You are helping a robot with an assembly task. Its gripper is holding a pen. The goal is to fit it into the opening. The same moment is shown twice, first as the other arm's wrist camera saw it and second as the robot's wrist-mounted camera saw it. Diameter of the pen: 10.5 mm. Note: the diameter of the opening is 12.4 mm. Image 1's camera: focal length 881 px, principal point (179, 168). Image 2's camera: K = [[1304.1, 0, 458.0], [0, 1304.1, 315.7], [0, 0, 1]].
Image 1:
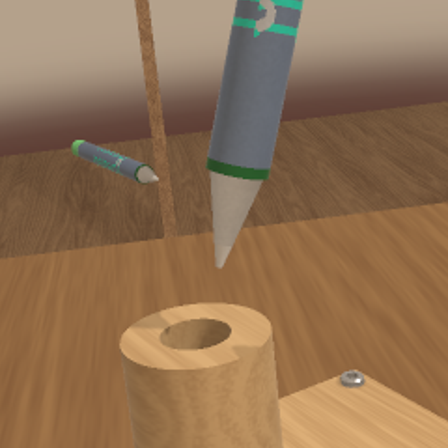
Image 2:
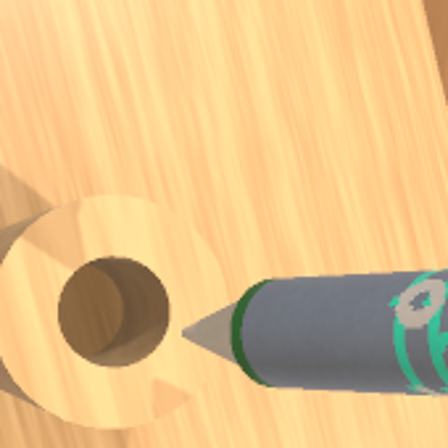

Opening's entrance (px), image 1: (195, 333)
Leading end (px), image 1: (218, 267)
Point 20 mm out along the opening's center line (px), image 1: (182, 222)
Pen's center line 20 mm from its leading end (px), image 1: (241, 150)
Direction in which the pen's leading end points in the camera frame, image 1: [-0.18, 0.97, 0.15]
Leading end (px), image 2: (185, 333)
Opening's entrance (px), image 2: (114, 311)
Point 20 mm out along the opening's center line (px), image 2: (156, 313)
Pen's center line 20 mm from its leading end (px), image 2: (300, 333)
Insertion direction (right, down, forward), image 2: [-0.44, -0.01, 0.90]
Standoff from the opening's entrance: 1.20 cm
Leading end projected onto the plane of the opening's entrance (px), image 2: (158, 330)
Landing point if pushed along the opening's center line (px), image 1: (226, 333)
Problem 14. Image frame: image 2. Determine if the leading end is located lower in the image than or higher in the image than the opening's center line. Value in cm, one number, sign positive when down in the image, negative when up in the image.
0.22
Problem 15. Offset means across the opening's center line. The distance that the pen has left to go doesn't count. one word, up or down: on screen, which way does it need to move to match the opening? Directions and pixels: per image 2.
up
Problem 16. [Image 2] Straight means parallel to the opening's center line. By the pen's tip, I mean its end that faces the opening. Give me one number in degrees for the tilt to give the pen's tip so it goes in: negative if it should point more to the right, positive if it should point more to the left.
-17.4°
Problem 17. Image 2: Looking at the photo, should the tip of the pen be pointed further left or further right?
It should be pointed further right.
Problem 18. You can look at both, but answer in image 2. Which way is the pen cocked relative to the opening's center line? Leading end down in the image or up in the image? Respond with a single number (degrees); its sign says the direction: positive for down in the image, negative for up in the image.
1.0
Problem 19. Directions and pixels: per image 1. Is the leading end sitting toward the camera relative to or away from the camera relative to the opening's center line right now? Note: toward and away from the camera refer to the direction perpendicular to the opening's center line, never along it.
Toward
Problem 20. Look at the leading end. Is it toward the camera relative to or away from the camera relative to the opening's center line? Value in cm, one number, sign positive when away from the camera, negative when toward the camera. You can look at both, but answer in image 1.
-0.11
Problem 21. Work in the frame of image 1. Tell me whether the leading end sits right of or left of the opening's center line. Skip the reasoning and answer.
Right
